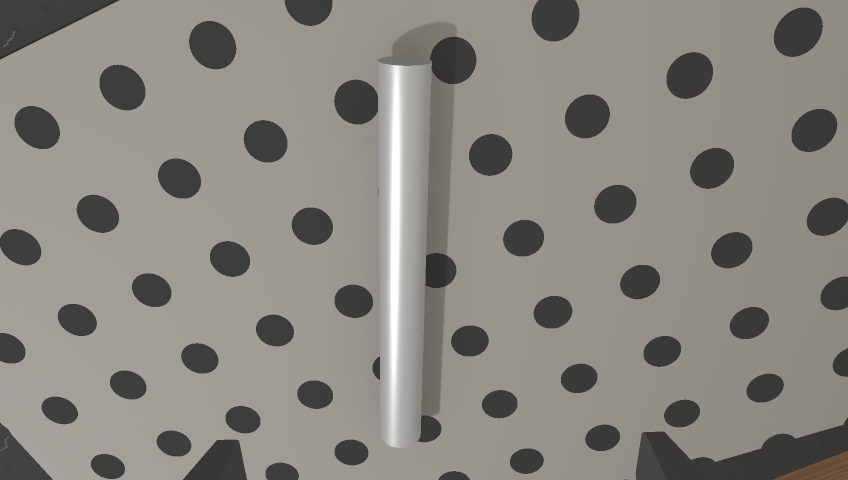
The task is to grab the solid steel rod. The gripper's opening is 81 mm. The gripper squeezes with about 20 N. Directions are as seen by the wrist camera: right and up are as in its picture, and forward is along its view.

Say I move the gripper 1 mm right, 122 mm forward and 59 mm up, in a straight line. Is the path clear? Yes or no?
Yes

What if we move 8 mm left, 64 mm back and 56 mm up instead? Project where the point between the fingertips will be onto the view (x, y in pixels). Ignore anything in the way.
(374, 124)
